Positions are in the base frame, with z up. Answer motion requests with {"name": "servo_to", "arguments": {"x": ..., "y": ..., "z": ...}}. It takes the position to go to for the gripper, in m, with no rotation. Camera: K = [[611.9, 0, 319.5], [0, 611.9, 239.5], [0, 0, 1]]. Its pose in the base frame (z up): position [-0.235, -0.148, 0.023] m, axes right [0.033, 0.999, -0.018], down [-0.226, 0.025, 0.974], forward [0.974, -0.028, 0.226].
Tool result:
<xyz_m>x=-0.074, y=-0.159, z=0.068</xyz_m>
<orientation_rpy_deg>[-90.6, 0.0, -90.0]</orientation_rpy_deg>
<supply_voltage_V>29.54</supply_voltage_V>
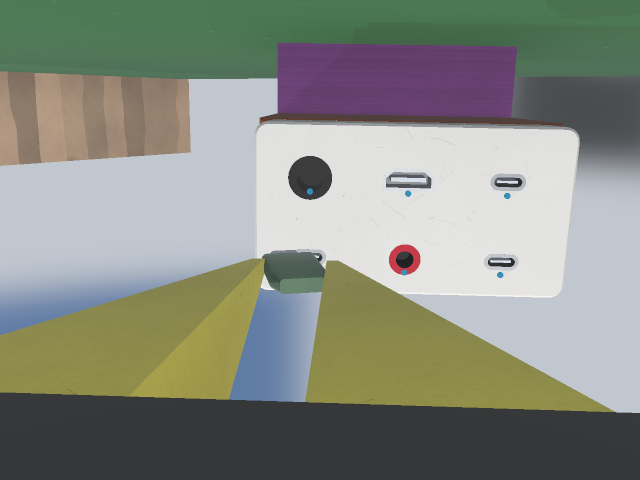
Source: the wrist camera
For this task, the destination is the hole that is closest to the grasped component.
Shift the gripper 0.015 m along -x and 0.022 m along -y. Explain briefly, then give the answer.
Now at x=-0.074, y=-0.159, z=0.068
Move by x=-0.015, y=-0.022, z=0.000
x: -0.074 - 0.015 = -0.089
y: -0.159 - 0.022 = -0.181
z: 0.068 + 0.000 = 0.068
Final answer: {"name": "servo_to", "arguments": {"x": -0.089, "y": -0.181, "z": 0.068}}

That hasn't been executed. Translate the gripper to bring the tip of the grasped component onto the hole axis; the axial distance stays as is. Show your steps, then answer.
Now at x=-0.074, y=-0.159, z=0.068
Move by x=0.000, y=0.006, z=0.007
x: -0.074 + 0.000 = -0.074
y: -0.159 + 0.006 = -0.153
z: 0.068 + 0.007 = 0.075
Final answer: {"name": "servo_to", "arguments": {"x": -0.074, "y": -0.153, "z": 0.075}}
